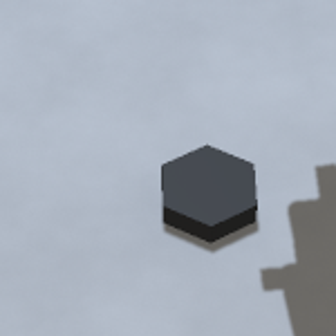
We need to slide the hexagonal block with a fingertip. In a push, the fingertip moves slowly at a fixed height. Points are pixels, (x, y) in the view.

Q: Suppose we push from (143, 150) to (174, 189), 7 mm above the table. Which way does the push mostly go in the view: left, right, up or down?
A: down

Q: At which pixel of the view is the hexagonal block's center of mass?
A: (208, 193)

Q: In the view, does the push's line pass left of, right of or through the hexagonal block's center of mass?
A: Left of it

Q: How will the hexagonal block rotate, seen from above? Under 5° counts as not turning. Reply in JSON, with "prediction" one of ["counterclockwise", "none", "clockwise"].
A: {"prediction": "counterclockwise"}
